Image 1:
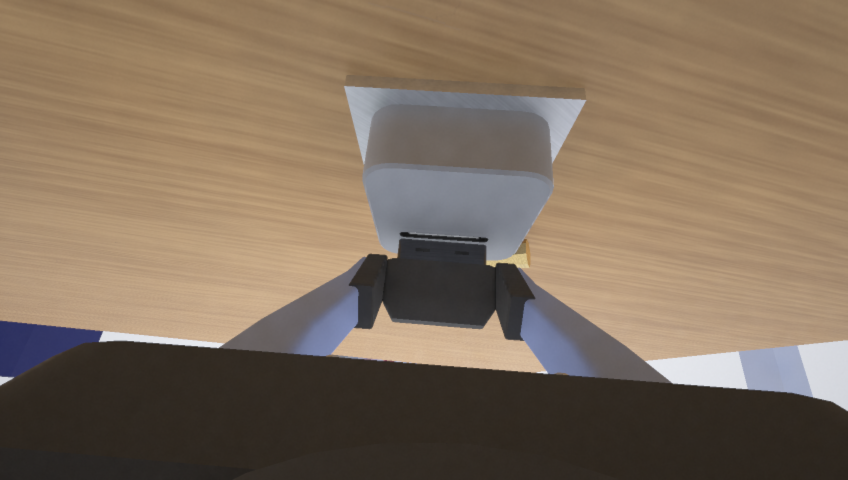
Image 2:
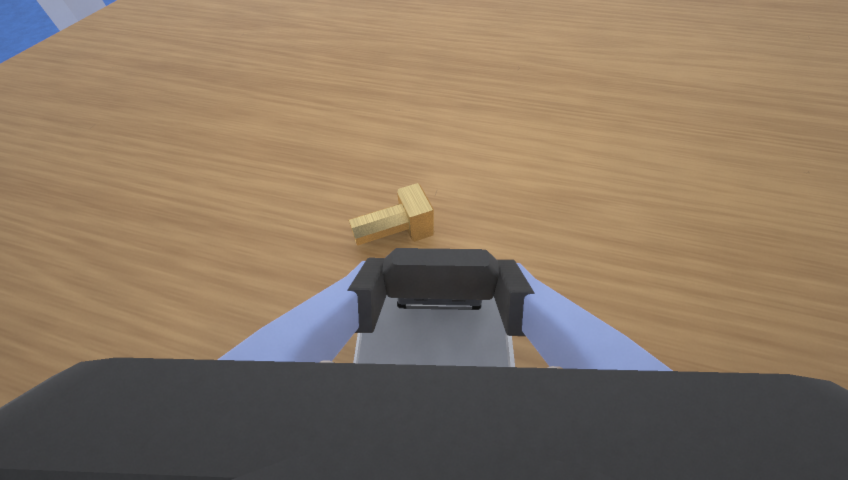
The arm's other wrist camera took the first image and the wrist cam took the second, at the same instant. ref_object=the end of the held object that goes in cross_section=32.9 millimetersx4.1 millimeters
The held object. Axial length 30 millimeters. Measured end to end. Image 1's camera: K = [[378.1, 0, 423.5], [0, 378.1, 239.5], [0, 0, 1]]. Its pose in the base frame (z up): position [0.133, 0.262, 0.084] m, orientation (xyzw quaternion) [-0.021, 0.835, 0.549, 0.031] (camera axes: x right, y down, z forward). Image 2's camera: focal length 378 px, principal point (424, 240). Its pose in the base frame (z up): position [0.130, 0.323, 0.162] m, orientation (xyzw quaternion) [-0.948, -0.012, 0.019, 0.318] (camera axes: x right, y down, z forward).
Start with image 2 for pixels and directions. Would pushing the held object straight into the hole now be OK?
Yes. It's lined up and straight, so push it straight in.

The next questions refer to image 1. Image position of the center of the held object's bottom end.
(442, 243)

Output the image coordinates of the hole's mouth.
(443, 237)

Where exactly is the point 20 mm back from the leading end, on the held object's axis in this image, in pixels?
(439, 294)

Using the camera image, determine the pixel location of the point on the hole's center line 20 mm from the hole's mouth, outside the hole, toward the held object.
(440, 288)

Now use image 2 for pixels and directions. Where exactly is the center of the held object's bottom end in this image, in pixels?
(439, 300)

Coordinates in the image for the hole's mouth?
(438, 303)

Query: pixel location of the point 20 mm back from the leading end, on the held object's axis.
(440, 273)

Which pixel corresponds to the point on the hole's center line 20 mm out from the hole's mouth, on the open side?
(439, 277)

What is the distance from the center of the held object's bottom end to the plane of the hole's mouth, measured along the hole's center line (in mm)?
2.5

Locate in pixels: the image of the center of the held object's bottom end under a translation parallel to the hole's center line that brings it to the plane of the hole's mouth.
(439, 303)

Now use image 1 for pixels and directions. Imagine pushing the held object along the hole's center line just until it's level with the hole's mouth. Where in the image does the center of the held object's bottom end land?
(443, 237)
